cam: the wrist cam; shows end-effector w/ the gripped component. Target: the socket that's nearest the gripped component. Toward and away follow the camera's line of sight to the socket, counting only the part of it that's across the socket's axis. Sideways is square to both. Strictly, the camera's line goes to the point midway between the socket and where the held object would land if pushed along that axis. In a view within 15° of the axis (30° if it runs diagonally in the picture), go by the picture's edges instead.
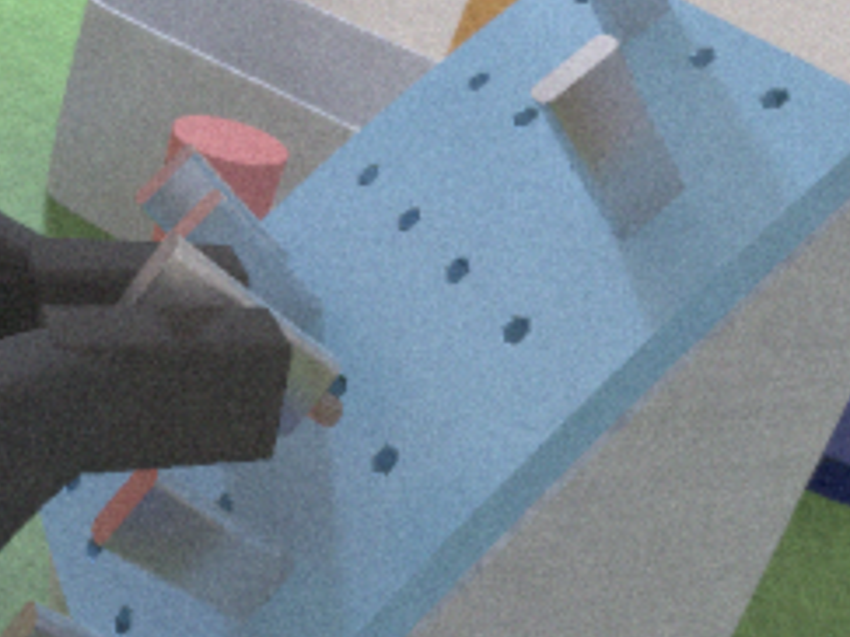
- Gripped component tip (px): (333,414)
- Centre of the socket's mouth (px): (384,459)
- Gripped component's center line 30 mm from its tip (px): (144,280)
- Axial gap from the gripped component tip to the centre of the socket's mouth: 11.5 mm
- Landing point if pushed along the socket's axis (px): (384,458)
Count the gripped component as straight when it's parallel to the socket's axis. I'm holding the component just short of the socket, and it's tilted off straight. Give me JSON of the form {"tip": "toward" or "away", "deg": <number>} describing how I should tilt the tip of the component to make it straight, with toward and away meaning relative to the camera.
{"tip": "away", "deg": 7}
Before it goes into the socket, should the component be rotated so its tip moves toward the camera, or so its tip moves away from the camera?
It should be rotated so its tip moves away from the camera.
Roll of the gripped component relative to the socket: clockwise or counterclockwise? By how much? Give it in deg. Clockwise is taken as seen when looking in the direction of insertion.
Can't tell exactly from this view: probably between 8° clockwise and 30° counterclockwise. I'd look again from closer, or from another side.
